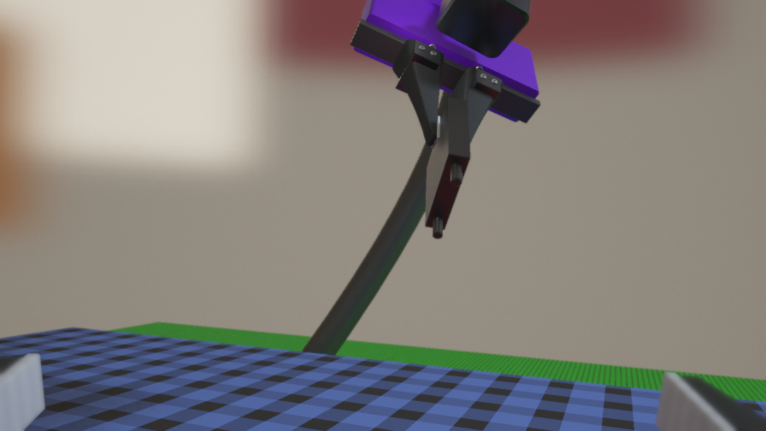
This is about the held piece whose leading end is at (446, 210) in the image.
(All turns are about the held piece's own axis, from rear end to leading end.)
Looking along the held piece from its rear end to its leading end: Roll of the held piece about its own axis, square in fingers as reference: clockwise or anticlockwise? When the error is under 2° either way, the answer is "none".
clockwise

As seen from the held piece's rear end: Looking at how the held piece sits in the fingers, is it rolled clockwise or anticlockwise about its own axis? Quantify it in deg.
14° clockwise

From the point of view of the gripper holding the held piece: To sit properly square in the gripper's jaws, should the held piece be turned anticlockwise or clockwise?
anticlockwise
